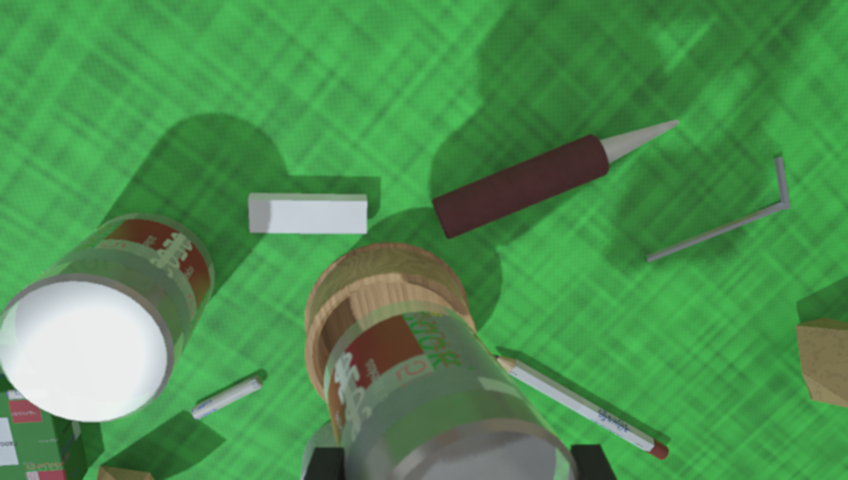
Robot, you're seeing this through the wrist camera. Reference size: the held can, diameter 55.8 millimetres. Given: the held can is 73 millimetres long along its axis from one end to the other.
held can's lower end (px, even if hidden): x=403, y=372
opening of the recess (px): x=392, y=353
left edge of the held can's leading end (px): x=330, y=391
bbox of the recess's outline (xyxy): [317, 284, 466, 416]
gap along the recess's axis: 45.5 mm
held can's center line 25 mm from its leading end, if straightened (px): x=410, y=414
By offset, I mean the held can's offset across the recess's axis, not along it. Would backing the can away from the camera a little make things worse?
No
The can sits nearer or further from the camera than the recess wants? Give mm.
Nearer, 17.8 mm.
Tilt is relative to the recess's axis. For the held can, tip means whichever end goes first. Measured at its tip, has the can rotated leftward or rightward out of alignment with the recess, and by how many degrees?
Leftward, 9°
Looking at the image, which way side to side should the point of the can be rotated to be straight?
Right
